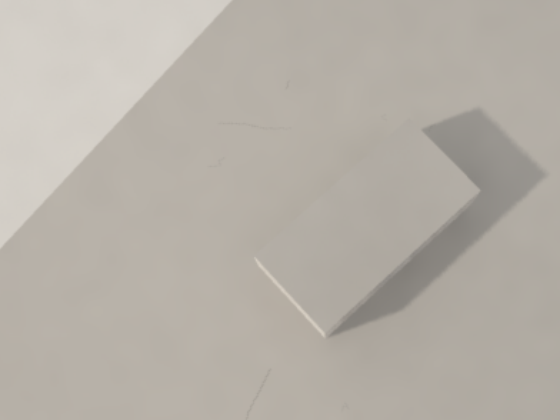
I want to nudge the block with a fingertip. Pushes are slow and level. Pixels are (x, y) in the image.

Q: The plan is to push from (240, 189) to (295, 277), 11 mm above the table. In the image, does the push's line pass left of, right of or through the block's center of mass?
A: Left of it

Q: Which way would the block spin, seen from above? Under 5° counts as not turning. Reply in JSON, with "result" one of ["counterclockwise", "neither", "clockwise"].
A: {"result": "counterclockwise"}
